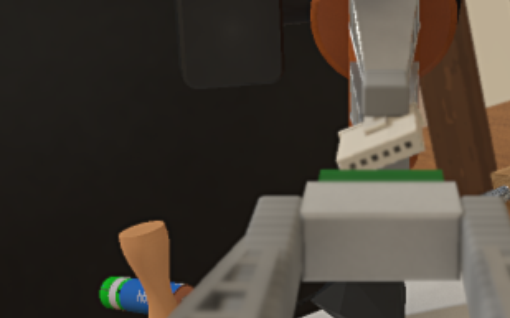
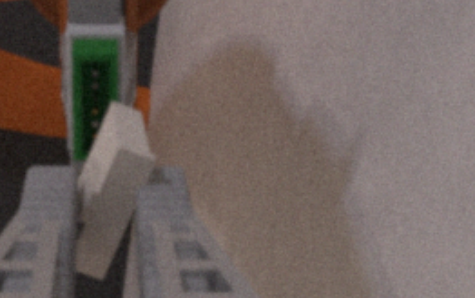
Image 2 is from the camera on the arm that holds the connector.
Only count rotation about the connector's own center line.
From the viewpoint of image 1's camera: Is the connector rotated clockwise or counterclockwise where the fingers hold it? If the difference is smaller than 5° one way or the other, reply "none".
counterclockwise
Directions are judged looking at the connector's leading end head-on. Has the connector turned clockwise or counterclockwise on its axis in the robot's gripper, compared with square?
counterclockwise
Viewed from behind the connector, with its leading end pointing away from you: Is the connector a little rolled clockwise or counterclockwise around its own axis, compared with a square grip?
clockwise
